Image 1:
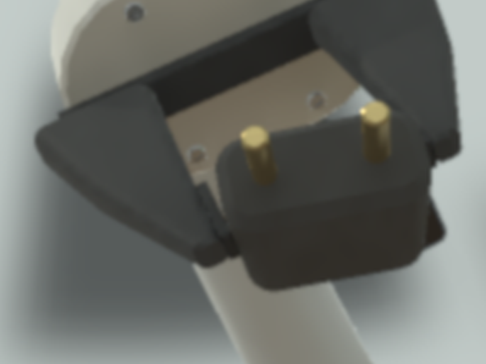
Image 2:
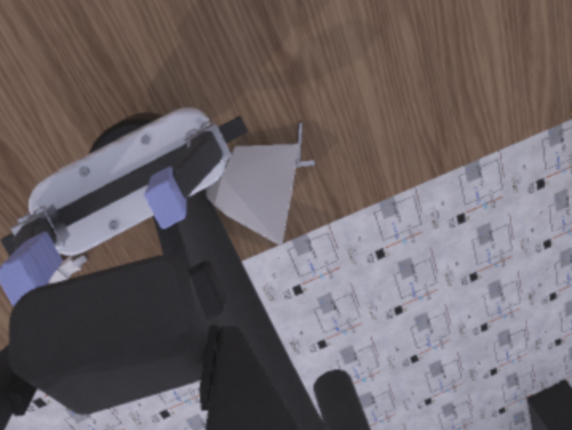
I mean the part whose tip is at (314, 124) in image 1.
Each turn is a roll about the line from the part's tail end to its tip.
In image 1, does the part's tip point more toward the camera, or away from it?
toward

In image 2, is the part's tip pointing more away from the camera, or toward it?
away

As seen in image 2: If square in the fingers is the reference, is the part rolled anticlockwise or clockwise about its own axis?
anticlockwise

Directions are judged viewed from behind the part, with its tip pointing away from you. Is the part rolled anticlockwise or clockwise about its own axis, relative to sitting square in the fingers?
anticlockwise

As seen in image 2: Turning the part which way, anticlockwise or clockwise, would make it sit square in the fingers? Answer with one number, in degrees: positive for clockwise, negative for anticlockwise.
14
